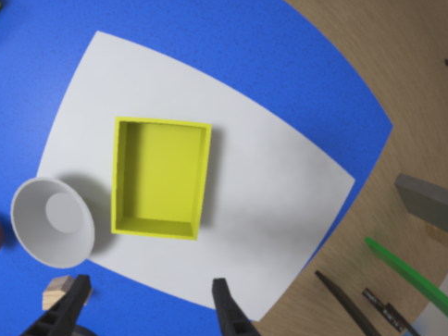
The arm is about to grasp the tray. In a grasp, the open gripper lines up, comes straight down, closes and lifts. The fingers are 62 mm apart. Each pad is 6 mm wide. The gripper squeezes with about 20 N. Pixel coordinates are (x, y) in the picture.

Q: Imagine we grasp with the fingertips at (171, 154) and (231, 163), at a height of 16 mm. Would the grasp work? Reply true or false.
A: true
